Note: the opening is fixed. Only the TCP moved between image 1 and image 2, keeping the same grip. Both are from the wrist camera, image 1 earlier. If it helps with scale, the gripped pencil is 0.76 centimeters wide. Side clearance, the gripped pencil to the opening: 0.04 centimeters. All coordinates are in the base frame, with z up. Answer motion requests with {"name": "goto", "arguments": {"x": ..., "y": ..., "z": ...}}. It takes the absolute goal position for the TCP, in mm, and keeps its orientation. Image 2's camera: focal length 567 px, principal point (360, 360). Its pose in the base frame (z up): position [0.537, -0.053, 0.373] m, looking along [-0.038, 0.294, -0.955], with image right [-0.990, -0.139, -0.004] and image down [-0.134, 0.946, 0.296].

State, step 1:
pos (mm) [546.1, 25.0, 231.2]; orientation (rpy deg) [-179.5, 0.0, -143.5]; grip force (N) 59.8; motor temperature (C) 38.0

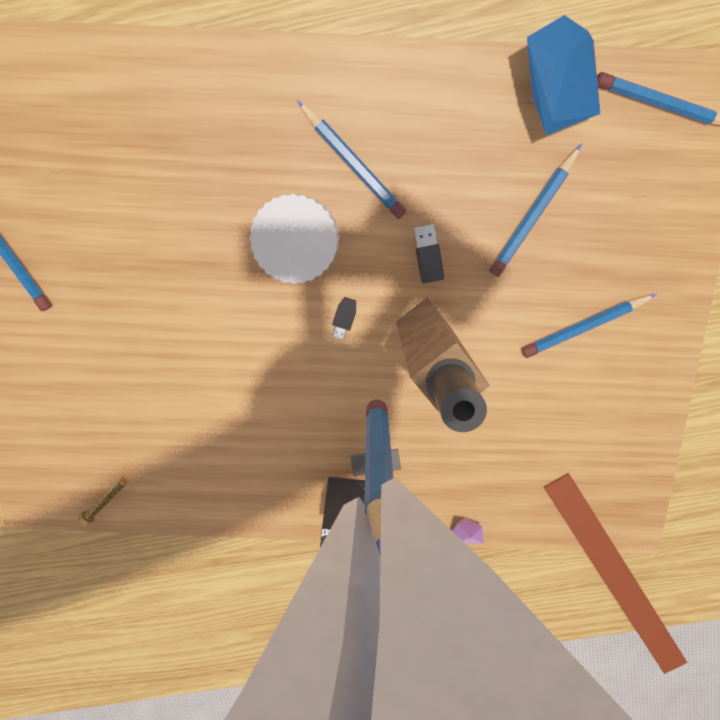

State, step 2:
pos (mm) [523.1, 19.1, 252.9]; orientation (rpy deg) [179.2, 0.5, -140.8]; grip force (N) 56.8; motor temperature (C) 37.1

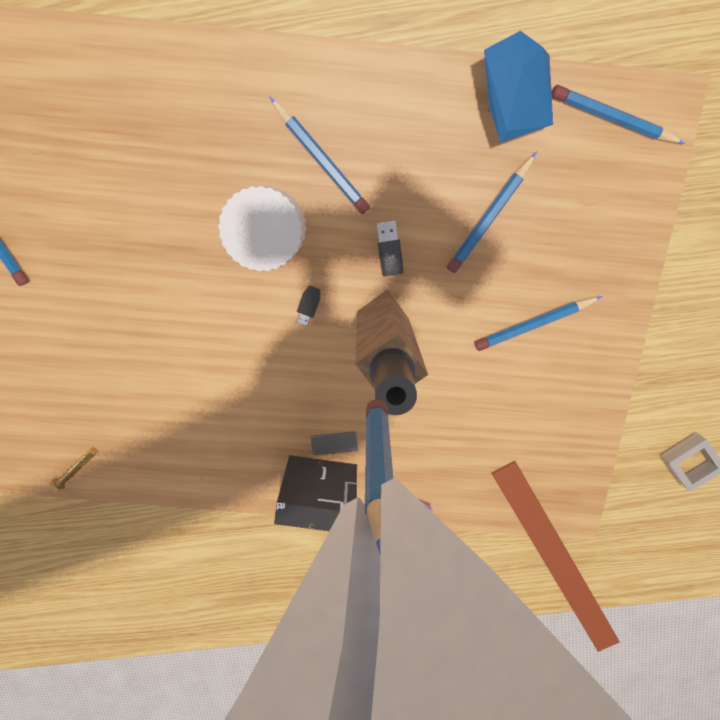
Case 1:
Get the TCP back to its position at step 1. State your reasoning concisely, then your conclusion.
Now at [523.1, 19.1, 252.9]
Move by [23.0, 5.9, -21.7]
x: 523.1 + 23.0 = 546.1
y: 19.1 + 5.9 = 25.0
z: 252.9 - 21.7 = 231.2
Final answer: {"name": "goto", "arguments": {"x": 546.1, "y": 25.0, "z": 231.2}}

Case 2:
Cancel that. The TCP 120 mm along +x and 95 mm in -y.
{"name": "goto", "arguments": {"x": 643.1, "y": -75.9, "z": 252.9}}
